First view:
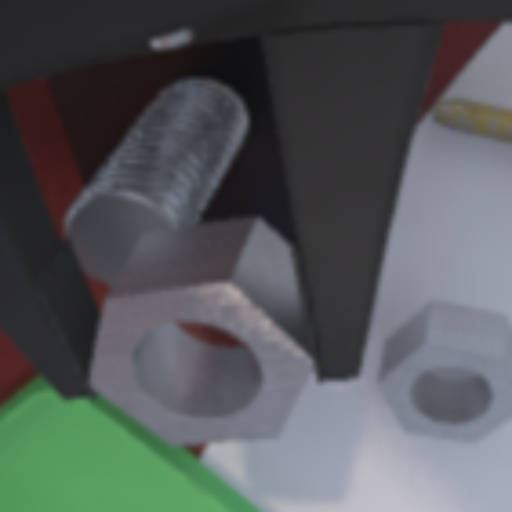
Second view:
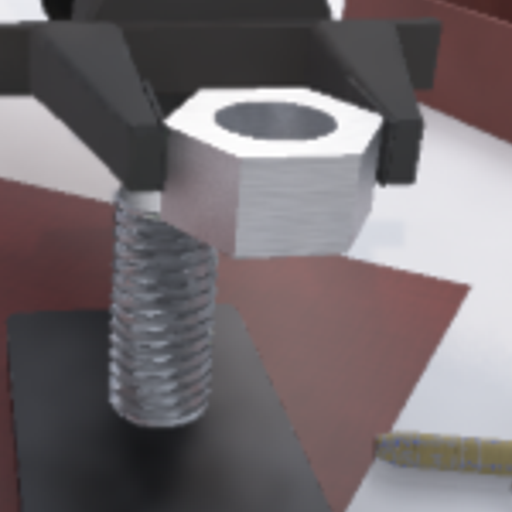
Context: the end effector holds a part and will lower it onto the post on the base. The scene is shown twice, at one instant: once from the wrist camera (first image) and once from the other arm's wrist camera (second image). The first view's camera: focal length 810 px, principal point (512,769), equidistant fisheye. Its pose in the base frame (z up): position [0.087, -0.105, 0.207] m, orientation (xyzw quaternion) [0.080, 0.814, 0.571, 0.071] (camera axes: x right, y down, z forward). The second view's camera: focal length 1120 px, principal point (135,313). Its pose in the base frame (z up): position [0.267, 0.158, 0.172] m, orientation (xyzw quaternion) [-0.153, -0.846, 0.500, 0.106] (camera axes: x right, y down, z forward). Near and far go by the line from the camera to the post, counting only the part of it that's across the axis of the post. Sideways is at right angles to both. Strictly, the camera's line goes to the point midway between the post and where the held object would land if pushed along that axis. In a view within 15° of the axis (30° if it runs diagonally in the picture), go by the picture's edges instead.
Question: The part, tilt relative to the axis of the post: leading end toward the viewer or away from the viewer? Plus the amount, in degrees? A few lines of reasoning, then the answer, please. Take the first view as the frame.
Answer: If it were straight, the part would be seen about 41° from end-on
It's seen about 41° from end-on
Its back end leans 41 - 41 = 0°
=> 0°
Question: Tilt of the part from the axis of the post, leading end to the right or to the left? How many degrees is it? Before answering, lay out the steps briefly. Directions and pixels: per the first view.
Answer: Leading end at (224,302)
20 mm back along its center line: (197,370)
If it were straight, that would be at (197,370)
The difference has a component of 0.1 px to the right
At about 5.39 px/mm, that's 0.1 / 5.39 = 0.0 mm
Its back end leans asin(0.0 / 20) = 0° that way
=> 0°
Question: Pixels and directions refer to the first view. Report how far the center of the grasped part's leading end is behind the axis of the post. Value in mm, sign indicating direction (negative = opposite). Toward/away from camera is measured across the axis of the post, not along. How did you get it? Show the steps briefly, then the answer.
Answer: The first view: leading end at (224,302), post at (118,242)
The second view: leading end at (266,215), post at (168,193)
Let g be the gap along the axis, d the offset away from the first view's camera, and s the offset to the right in the first view
s ≈ 24.2 mm
In the first view it looks 1.0 mm out along the axis: 0.64 g + 0.76 d - 0.09 s = 1.0
In the second view it looks -3.8 mm out along the axis: 0.92 g - 0.34 d - 0.17 s = -3.8
Solving: g = 1.4 mm, d = 3.0 mm
=> 3.0
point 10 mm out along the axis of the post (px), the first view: (100,273)
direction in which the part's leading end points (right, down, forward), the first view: [0.03, -0.94, 0.33]
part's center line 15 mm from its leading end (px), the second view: (272,146)
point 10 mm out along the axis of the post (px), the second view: (170,149)
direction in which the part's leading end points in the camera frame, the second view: [-0.02, 0.87, 0.48]
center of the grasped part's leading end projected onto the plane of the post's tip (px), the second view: (266,222)
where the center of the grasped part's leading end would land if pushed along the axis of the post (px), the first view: (225,298)
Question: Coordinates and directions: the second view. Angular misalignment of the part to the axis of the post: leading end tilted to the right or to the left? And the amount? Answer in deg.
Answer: 0°
